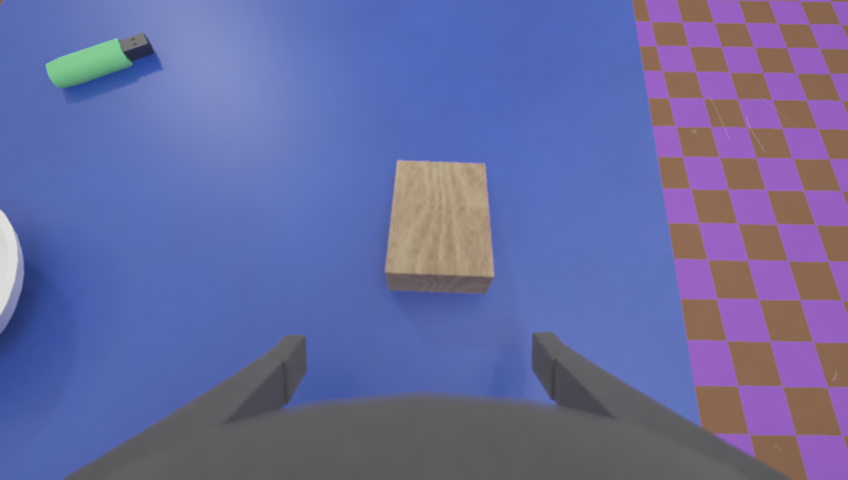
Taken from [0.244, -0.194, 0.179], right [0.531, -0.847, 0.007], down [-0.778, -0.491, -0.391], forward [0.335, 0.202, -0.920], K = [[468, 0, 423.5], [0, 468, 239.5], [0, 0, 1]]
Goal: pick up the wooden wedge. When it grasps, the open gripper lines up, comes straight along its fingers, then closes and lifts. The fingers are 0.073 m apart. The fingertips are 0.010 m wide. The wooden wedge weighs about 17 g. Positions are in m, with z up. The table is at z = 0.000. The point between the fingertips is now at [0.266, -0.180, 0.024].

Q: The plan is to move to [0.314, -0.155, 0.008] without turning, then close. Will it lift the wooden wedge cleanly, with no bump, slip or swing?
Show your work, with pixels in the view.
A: Open fingertips: [340, 225] and [521, 223]
Their height above the table: 0.008 m
Way in: clear.
The fingers overlap it by 0.014 m from their tips.
Width at the pads: 0.038 m
Once gripped, the pads press on it head-on.
Weight: about 17 g
Center of mass: [439, 234]
The pads can hold that.
Answer: Yes.

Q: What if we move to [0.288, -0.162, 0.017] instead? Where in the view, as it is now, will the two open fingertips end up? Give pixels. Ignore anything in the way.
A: [308, 277] and [510, 275]
